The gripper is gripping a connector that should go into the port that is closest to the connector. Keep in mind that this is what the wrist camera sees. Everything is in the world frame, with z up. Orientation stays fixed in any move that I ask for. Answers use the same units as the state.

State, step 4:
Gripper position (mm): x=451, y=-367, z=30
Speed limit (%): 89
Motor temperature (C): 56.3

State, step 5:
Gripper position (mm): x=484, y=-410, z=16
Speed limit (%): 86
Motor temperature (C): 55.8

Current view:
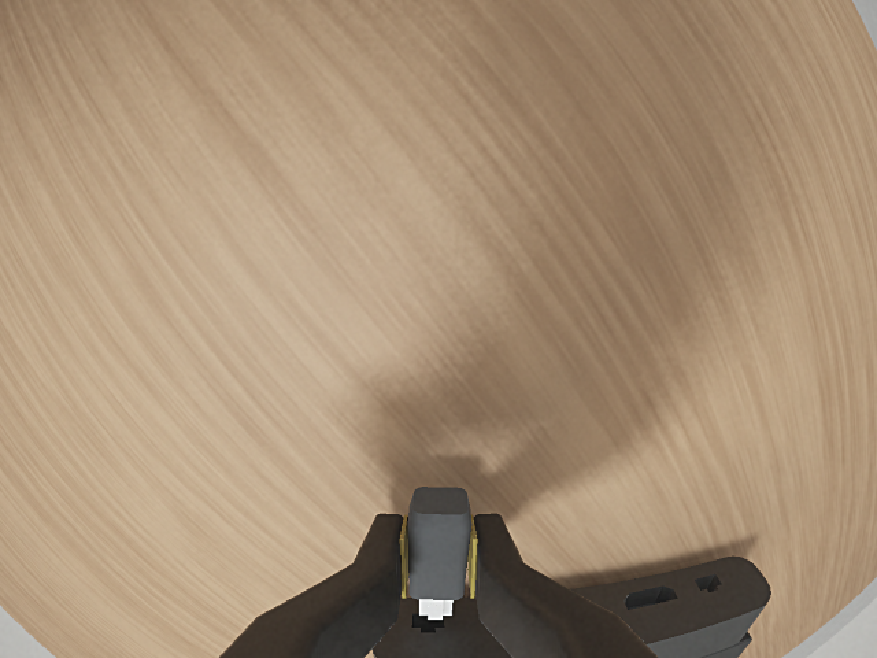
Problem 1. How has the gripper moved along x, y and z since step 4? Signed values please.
x=33, y=-43, z=-14
